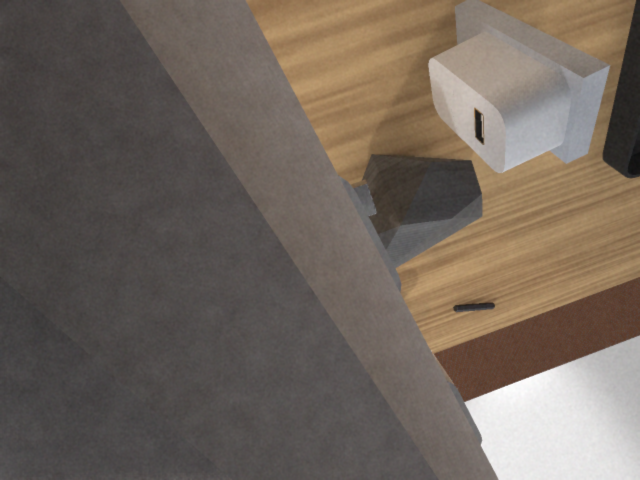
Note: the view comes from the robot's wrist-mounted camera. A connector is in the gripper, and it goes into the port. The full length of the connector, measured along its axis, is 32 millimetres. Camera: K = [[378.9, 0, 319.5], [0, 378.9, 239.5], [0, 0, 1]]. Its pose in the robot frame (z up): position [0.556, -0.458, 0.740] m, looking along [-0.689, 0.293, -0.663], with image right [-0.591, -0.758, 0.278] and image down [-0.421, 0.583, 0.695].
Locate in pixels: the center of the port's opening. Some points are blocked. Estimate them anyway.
[479, 126]
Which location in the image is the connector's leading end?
[371, 196]
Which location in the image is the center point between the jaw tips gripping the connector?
[327, 204]
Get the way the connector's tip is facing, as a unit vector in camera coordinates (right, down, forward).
[0.93, -0.30, -0.20]
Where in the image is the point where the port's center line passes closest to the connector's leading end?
[364, 182]
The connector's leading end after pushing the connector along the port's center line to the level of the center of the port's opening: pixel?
[486, 141]
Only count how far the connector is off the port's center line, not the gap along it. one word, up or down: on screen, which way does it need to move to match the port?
up
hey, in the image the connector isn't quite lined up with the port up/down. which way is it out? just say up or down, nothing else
down
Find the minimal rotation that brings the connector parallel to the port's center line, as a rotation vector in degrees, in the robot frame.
[10, -3, 0]
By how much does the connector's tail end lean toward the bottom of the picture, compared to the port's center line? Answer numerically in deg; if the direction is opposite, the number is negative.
-7.2
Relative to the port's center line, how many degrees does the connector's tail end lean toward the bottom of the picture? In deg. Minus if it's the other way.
-7.2
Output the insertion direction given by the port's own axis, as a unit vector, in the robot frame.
[-0.30, -0.95, 0.00]
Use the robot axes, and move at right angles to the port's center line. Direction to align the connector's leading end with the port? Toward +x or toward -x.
+x
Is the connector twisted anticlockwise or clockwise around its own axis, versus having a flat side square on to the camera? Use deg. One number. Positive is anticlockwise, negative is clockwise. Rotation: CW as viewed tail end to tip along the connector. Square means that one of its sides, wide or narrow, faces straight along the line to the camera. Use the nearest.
-22.9
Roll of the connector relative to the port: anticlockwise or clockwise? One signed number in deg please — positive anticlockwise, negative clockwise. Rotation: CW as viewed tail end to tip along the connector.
22.6
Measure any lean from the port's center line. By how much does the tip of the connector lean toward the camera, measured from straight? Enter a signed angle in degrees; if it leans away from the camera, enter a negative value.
7.7°
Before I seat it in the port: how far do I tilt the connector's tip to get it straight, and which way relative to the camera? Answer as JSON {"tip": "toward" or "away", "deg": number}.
{"tip": "away", "deg": 7.7}
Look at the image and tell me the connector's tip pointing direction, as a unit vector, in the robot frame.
[-0.29, -0.94, 0.18]
